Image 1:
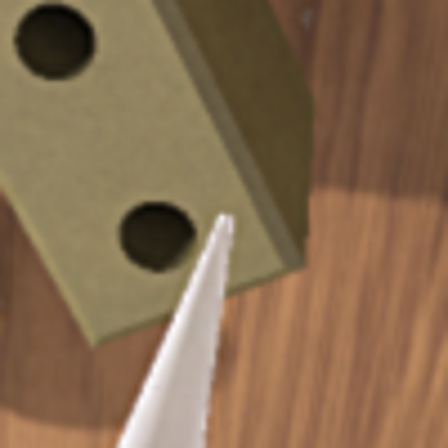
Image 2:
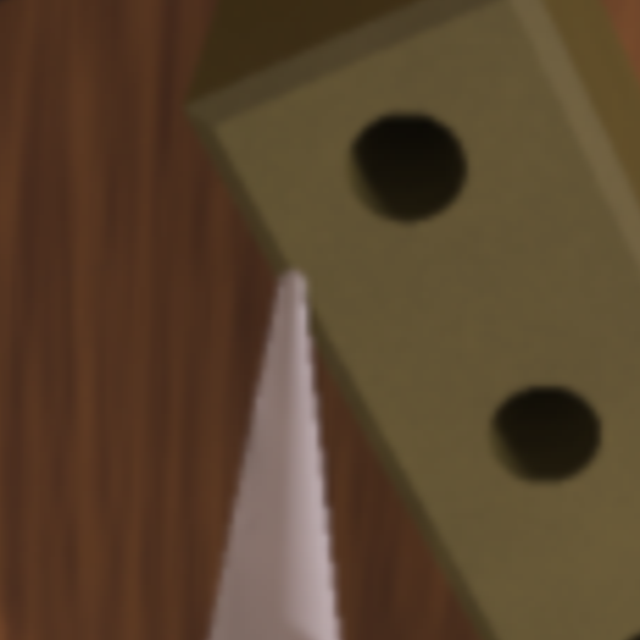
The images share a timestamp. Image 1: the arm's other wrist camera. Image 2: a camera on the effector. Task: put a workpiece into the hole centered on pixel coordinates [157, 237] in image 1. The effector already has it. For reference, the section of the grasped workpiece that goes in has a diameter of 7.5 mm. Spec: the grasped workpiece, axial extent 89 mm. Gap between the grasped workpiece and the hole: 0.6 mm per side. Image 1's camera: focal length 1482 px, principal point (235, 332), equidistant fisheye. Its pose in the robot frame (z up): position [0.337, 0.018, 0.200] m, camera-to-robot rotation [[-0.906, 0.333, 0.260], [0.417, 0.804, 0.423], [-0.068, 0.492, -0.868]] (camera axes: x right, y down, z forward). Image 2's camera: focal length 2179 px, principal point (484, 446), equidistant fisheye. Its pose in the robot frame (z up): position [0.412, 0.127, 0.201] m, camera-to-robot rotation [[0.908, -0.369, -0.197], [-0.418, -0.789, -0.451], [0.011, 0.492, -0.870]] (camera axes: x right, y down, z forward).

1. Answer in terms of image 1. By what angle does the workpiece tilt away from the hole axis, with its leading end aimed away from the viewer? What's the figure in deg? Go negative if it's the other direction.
-0.6

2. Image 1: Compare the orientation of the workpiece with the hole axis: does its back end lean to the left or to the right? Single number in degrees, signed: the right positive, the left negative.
-2.6

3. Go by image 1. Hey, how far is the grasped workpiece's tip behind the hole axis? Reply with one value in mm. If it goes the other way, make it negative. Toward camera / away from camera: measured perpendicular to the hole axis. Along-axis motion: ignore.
-7.2

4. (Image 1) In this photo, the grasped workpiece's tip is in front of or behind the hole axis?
In front

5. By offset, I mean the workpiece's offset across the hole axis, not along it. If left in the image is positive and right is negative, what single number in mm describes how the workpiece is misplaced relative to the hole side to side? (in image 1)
-6.7 mm

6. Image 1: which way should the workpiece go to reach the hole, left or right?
left

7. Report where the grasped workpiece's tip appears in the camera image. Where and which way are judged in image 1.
(226, 220)

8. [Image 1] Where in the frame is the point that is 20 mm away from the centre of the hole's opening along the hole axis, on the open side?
(134, 326)

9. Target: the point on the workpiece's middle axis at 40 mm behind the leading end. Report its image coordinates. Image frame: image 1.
(166, 433)

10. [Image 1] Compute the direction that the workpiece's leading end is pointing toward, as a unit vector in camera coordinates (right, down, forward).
[0.11, -0.49, 0.86]

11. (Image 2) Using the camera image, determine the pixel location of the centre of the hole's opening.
(406, 167)

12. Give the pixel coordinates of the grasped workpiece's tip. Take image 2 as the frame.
(291, 280)

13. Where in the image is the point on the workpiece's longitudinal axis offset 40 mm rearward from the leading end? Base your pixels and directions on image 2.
(276, 589)

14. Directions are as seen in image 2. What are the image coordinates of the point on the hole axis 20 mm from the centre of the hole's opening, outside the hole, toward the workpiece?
(400, 284)

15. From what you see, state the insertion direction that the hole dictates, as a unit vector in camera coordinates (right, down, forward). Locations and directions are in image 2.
[-0.01, -0.49, 0.87]

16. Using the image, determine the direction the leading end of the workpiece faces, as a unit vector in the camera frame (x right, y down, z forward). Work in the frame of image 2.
[-0.06, -0.49, 0.87]

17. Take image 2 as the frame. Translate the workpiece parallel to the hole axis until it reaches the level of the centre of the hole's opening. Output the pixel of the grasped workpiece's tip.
(298, 239)

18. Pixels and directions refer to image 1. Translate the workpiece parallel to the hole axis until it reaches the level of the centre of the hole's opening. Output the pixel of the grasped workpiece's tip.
(231, 192)
